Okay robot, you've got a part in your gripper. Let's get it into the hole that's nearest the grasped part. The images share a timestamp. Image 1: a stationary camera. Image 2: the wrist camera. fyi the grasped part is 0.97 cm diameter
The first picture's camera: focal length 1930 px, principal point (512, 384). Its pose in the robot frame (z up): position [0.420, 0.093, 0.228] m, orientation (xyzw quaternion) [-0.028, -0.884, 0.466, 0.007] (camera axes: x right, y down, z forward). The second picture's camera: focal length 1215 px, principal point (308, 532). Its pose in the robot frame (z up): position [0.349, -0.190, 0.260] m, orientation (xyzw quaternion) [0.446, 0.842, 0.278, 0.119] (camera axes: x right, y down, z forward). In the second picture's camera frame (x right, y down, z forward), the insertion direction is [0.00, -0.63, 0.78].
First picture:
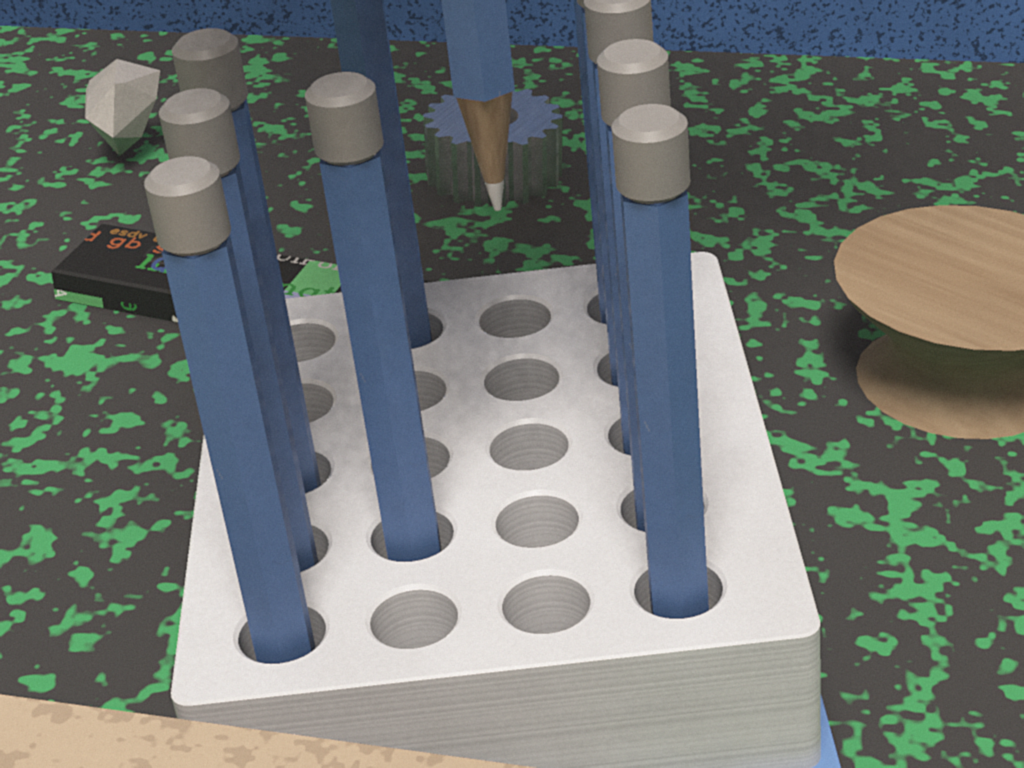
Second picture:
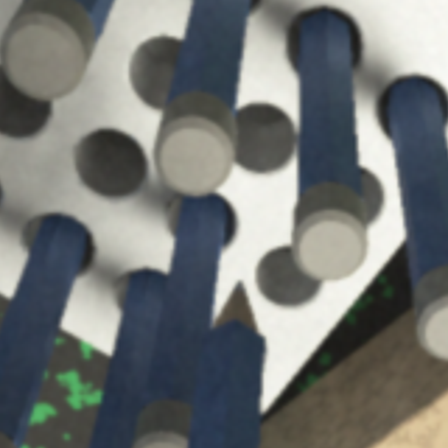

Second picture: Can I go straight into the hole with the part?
Yes. It's lined up and straight, so guide it straight in.
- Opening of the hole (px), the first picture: (536, 518)
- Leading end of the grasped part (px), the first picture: (497, 208)
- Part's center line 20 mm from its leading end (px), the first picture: (483, 82)
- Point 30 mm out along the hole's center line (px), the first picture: (519, 363)
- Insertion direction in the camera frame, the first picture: [0.10, 0.82, 0.57]
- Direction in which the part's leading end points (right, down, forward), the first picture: [0.10, 0.82, 0.57]
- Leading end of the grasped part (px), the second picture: (240, 282)
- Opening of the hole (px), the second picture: (260, 139)
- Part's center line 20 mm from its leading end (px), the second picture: (233, 352)
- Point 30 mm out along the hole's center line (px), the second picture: (254, 208)
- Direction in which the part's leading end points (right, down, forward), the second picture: [0.00, -0.63, 0.78]
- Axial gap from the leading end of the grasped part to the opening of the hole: 56.1 mm
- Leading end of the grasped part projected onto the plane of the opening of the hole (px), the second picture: (253, 138)
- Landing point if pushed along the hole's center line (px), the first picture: (532, 514)

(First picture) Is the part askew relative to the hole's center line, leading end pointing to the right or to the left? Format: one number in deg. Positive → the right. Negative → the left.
0.0
